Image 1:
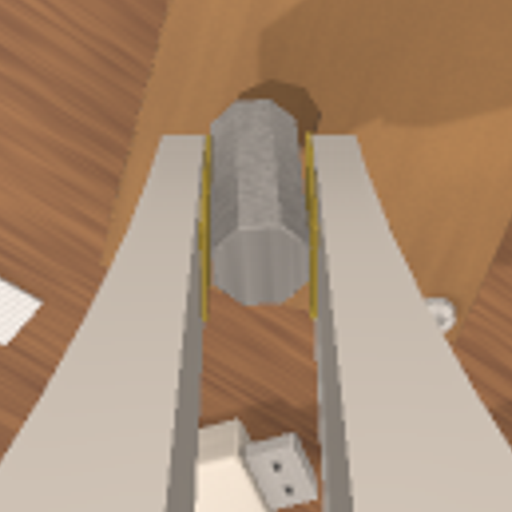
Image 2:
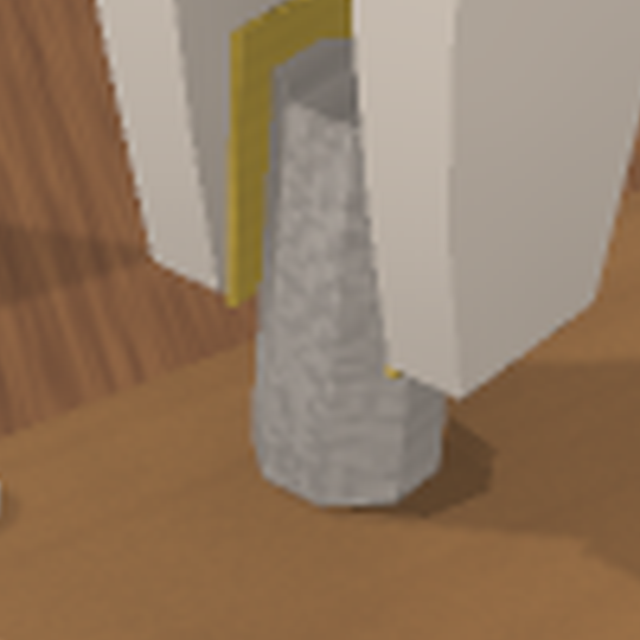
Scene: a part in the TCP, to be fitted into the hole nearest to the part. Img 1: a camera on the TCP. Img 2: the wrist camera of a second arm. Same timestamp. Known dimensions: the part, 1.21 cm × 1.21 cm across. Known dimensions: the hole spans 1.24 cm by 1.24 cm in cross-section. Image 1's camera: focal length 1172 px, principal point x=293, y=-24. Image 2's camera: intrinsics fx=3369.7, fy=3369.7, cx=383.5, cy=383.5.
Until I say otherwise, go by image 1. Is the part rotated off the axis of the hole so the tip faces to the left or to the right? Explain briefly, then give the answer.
Tip at x=254, y=135
20 mm back along its center line: x=259, y=220
If it were straight, that would be at x=250, y=221
The difference has a component of 8.1 px to the right
At about 7.8 px/mm, that's 8.1 / 7.8 = 1.0 mm
Its tail end leans asin(1.0 / 20) = 3° that way, so its tip points to the left
Answer: Left

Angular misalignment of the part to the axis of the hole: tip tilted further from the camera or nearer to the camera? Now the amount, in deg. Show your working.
Tip at x=254, y=135
20 mm back along its center line: x=259, y=220
If it were straight, that would be at x=250, y=221
The difference has a component of 1.3 px nearer to the camera
At about 6.32 px/mm, that's 1.3 / 6.32 = 0.2 mm
Its tail end leans asin(0.2 / 20) = 1° that way, so its tip points further from the camera
Answer: Further, 1°

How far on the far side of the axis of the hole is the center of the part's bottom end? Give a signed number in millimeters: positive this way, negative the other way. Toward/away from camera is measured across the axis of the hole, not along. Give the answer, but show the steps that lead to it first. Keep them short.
Image 1: tip at x=254, y=135, hole at x=275, y=119
Image 2: tip at x=344, y=455, hole at x=401, y=461
Let g be the gap along the axis, d the offset away from image 1's camera, and s the offset to the right in image 1
s ≈ -3.0 mm
In image 1 it looks 2.3 mm out along the axis: 0.54 g + 0.84 d + 0.01 s = 2.3
In image 2 it looks 0.3 mm out along the axis: 0.82 g - 0.46 d - 0.34 s = 0.3
Solving: g = 0.5 mm, d = 2.5 mm
Answer: 2.5

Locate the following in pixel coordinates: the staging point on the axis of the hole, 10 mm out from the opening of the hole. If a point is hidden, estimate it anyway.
x=275, y=159

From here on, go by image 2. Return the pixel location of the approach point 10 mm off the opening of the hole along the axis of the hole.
x=405, y=337

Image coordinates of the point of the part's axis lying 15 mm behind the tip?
x=359, y=270

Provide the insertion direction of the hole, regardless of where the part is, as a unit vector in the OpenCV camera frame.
[-0.02, 0.84, 0.55]

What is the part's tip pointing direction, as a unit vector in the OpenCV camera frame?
[-0.07, 0.82, 0.57]

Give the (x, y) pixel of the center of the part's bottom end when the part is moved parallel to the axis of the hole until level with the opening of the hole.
x=344, y=461

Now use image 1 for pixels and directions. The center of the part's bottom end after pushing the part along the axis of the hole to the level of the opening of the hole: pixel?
x=254, y=133
